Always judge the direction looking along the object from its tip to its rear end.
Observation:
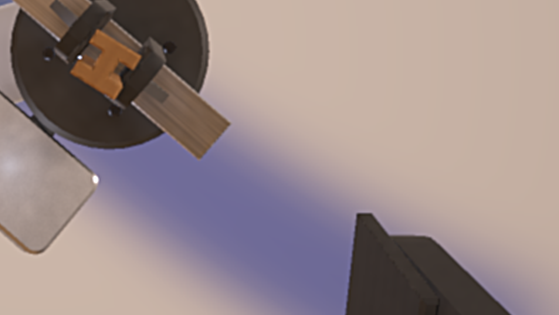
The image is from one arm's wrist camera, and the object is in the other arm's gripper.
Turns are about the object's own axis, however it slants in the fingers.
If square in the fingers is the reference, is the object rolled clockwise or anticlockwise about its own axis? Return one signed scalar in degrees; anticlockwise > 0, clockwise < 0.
9

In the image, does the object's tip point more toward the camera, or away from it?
toward

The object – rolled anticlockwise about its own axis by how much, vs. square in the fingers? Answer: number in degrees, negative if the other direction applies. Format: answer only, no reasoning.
9
